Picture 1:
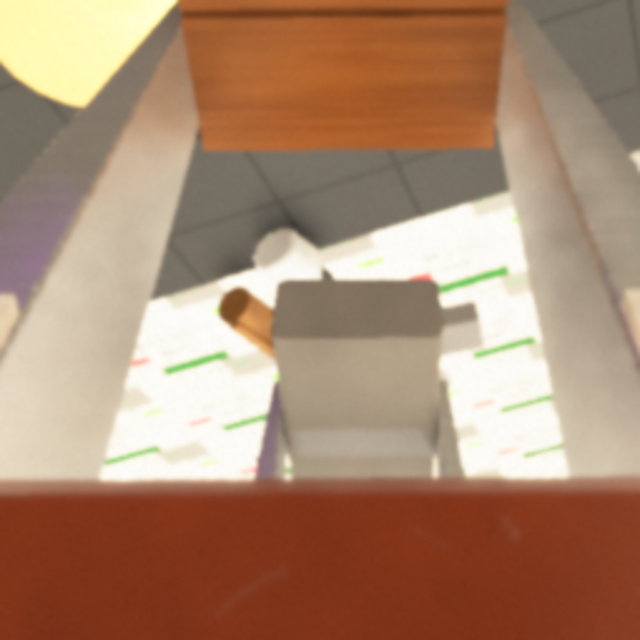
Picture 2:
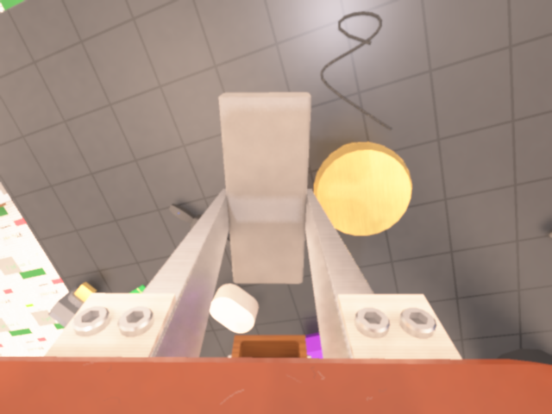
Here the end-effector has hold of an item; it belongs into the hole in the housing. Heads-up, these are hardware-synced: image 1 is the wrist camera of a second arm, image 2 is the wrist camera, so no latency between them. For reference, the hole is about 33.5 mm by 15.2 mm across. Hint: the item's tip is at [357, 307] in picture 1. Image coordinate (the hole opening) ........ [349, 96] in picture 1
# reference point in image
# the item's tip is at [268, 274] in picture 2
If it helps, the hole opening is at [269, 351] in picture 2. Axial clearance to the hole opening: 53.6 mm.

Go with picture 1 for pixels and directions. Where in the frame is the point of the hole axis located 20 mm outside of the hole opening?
[352, 185]
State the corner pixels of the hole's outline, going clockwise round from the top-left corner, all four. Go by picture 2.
[240, 340], [299, 340], [300, 364], [237, 363]
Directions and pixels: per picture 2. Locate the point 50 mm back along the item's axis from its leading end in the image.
[266, 174]
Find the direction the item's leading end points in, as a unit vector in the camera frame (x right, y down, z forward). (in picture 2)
[0.01, 0.89, 0.46]
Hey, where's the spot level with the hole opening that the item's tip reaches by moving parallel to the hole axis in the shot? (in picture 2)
[269, 351]
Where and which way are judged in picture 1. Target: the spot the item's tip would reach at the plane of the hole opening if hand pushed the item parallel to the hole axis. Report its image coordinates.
[349, 96]
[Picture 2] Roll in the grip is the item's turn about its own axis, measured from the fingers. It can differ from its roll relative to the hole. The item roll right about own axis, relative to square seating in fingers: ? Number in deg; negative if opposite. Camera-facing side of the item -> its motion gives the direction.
0
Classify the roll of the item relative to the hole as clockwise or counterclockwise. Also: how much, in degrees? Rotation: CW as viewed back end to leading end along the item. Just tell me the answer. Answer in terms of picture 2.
0°
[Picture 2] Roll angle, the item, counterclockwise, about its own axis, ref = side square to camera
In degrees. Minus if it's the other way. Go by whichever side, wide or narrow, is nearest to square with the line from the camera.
-2
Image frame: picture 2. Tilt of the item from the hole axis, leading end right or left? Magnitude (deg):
0°
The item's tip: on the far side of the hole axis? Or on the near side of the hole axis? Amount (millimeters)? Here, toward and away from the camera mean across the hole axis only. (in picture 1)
0.0 mm
